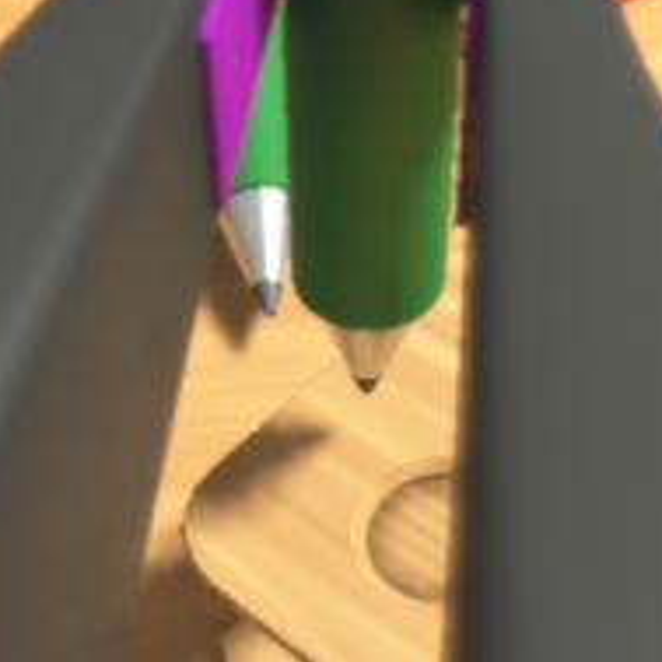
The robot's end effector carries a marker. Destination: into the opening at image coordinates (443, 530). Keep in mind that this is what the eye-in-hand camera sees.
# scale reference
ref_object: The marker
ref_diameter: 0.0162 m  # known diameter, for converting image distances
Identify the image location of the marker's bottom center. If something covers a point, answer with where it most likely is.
[366, 389]

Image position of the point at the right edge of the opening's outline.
[522, 524]

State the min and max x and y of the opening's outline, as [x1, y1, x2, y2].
[364, 466, 523, 598]

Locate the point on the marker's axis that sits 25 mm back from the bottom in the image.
[368, 244]

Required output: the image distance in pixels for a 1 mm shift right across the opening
9.1

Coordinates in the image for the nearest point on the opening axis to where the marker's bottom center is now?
[442, 500]

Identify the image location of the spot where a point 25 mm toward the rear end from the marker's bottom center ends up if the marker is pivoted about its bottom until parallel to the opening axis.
[354, 253]

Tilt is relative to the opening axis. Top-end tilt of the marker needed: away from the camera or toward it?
The top end needs tilting 2° toward the camera.

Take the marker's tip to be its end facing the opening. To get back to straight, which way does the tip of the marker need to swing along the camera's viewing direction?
Away from the camera

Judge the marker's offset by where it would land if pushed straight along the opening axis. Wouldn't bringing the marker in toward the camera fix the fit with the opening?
Yes

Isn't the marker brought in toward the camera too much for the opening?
No

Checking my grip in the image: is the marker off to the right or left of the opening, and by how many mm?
Left, 7.6 mm

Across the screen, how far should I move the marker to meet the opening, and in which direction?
7.6 mm to the right

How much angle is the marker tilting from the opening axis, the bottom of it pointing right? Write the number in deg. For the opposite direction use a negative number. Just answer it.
-3

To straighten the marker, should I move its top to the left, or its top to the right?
Top to the left
